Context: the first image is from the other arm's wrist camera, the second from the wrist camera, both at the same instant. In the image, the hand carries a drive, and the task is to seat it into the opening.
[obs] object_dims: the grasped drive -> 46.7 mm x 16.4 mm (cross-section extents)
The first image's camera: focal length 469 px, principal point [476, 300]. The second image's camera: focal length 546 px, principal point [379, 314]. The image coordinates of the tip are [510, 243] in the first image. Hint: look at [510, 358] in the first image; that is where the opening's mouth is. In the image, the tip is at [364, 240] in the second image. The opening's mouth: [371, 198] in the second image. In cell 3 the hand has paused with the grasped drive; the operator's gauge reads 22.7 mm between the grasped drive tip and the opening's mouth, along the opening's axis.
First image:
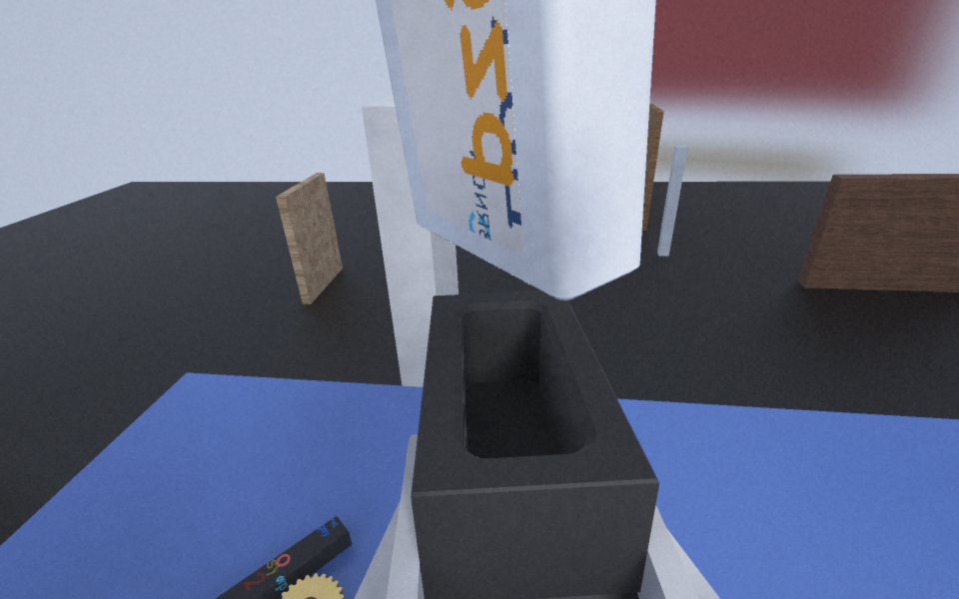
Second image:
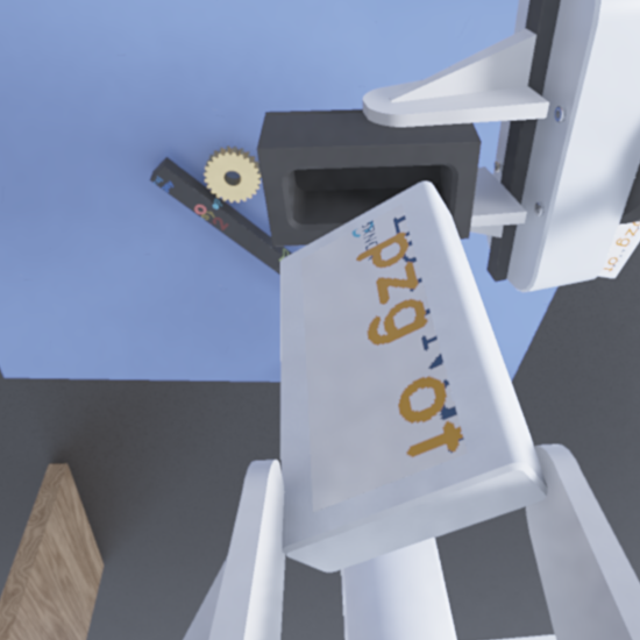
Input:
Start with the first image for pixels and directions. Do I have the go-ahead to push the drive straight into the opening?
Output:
No. Swing the drive's back end 4° right and 4° farther from the camera, pivoting on its tip. Turn it 30° clockwise, as seen from its back end. Shift the drive 2.9 mm closer to the camera. Then slide it straight in.
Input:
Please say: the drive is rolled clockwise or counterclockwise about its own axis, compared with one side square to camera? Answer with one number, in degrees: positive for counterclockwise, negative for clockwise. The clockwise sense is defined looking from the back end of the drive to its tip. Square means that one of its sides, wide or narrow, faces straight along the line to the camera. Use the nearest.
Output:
34
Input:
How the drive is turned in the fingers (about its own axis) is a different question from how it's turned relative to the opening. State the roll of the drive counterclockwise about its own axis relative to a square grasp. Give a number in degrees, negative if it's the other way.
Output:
30
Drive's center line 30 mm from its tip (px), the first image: [494, 56]
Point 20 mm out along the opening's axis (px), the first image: [510, 262]
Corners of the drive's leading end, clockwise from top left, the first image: [418, 224], [477, 206], [638, 268], [564, 302]
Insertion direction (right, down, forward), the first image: [0.04, 0.90, 0.43]
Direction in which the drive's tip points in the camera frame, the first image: [0.12, 0.87, 0.49]
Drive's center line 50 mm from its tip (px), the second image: [390, 391]
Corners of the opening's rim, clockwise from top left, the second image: [285, 172], [454, 166], [449, 221], [292, 227]
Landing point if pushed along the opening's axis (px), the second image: [361, 197]
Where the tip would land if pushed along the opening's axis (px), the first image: [510, 351]
